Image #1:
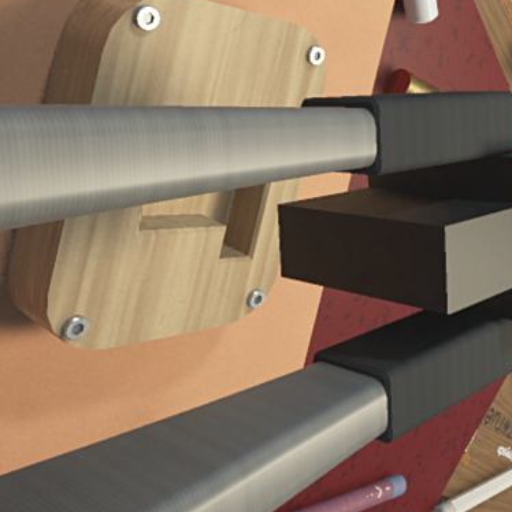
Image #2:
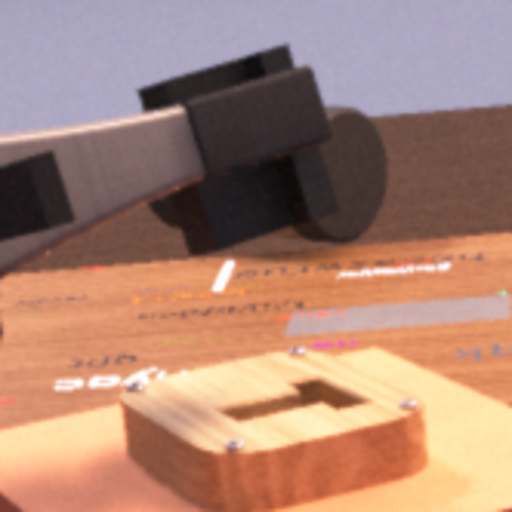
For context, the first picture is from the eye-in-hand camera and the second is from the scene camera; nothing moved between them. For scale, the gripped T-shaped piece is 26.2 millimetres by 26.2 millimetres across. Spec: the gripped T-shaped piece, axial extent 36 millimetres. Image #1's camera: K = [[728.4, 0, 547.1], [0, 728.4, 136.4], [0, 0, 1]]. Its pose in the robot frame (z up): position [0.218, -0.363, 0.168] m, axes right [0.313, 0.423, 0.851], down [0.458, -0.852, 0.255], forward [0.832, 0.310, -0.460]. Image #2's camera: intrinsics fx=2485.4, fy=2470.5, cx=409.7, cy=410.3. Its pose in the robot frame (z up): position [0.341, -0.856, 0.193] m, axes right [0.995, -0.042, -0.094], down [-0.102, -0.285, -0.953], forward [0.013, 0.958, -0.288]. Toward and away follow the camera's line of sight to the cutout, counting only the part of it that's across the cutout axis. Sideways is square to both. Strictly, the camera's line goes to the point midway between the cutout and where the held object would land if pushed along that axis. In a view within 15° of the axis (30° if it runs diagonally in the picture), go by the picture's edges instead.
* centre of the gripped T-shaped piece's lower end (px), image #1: (343, 225)
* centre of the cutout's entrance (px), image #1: (211, 198)
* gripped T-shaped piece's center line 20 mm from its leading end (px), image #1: (427, 238)
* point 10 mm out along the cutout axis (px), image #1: (244, 214)
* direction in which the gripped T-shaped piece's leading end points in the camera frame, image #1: [-0.83, -0.03, 0.56]
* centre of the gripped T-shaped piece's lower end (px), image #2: (256, 236)
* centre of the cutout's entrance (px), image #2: (286, 401)
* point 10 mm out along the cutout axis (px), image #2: (281, 355)
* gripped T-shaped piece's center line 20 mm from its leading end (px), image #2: (227, 143)
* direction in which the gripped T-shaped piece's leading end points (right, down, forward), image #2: [0.29, 0.95, 0.14]
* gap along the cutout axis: 34.7 mm
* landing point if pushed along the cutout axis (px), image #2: (274, 395)
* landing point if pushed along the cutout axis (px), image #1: (216, 171)
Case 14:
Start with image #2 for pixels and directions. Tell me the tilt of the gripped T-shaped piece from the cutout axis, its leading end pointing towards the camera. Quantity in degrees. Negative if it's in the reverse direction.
+9
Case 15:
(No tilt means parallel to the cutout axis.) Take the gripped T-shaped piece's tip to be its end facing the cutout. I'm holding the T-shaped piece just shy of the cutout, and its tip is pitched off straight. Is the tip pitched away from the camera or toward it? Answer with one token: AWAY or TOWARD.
TOWARD
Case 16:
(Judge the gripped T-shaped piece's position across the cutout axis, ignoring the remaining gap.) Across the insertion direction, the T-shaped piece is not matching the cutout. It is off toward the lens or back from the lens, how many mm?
Back from the lens, 5.2 mm.
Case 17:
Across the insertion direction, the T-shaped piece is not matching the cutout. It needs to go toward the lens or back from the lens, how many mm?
Toward the lens, 5.2 mm.
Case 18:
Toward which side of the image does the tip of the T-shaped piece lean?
Right
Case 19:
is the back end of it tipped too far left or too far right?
left
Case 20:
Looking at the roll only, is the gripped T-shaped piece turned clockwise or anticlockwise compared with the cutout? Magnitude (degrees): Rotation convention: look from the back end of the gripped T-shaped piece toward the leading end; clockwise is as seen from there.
anticlockwise, 9°
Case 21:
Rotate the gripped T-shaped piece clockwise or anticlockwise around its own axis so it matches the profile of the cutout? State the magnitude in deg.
clockwise, 9°
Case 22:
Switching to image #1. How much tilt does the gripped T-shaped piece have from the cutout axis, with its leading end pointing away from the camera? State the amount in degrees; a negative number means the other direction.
+11
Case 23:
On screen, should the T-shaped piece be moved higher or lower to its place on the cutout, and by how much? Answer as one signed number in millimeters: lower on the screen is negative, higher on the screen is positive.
-5.3 mm
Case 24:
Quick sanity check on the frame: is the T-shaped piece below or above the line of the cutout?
Above
